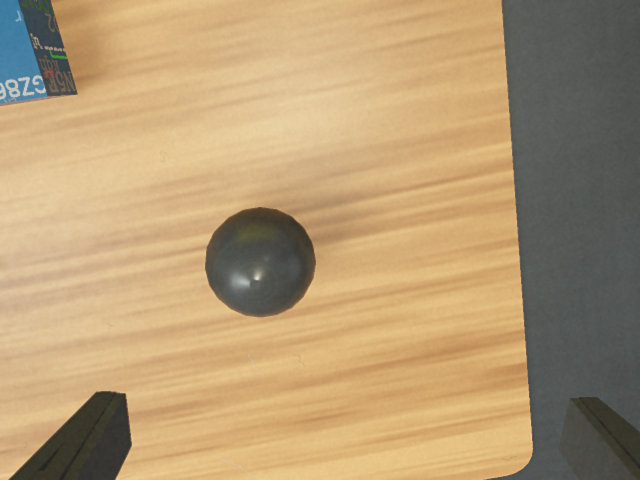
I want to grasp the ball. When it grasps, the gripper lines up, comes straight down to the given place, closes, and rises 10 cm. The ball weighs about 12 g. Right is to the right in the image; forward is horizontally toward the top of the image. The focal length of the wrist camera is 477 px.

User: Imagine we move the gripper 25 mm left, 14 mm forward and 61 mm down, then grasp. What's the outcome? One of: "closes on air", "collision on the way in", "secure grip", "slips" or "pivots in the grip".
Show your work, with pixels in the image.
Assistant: Open fingertips: (113, 253) and (399, 259)
Their height above the table: 12 mm
Way in: clear.
The fingers overlap it by 22 mm from their tips.
Width at the pads: 33 mm
Once gripped, the pads press on it head-on.
Weight: about 12 g
Center of mass: (261, 262), 1 mm horizontally from the middle of where it's gripped
The pads can hold that.
Answer: secure grip
